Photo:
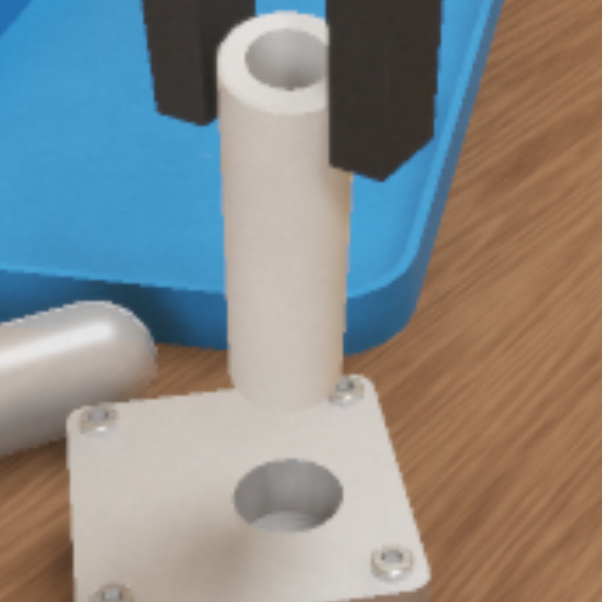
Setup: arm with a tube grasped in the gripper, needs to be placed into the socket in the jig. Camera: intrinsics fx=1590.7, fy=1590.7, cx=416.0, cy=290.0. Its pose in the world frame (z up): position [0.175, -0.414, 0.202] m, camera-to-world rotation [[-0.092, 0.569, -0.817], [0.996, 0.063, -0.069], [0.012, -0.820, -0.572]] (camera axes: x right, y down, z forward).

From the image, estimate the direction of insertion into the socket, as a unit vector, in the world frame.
[0.00, 0.00, -1.00]
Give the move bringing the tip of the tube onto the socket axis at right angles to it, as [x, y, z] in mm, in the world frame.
[-1.9, -0.9, 0.0]
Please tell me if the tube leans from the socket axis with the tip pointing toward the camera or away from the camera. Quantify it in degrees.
Away, 18°
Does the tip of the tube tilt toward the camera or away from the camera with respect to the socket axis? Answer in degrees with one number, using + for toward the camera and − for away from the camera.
-18
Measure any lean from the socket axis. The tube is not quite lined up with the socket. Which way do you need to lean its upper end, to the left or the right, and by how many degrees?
To the left, 2°
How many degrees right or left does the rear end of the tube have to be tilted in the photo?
2° left.
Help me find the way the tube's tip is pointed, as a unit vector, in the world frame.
[-0.30, -0.09, -0.95]
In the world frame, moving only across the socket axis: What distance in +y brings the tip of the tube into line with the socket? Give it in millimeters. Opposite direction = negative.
-0.9
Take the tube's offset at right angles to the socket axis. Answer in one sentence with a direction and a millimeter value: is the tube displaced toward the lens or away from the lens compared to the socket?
It is displaced 2.0 mm toward the lens.
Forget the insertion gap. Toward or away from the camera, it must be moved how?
Away from the camera
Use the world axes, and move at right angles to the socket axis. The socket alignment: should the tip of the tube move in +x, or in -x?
-x
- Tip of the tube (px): (285, 365)
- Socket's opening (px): (288, 495)
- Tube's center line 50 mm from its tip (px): (287, 145)
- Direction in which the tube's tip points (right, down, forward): [-0.07, 0.60, 0.80]
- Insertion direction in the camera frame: [-0.01, 0.82, 0.57]
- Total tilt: 18°
